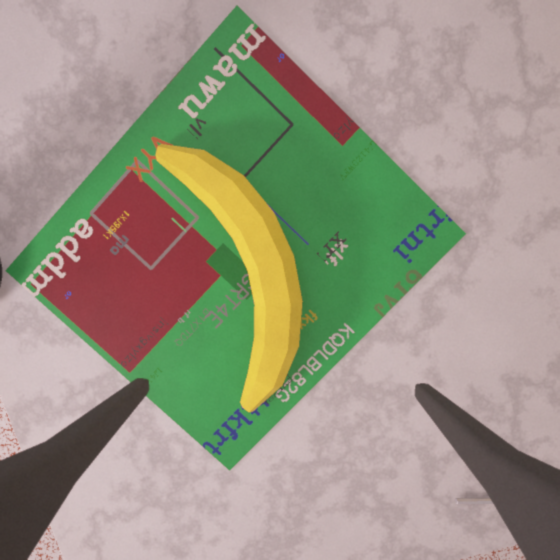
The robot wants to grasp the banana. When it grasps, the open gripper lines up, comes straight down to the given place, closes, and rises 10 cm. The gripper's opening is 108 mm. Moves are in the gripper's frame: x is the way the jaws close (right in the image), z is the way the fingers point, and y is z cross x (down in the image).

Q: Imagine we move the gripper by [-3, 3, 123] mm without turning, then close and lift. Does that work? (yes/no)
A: yes

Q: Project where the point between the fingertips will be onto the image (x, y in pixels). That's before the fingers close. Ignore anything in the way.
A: [278, 327]

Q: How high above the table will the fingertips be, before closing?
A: 10 mm
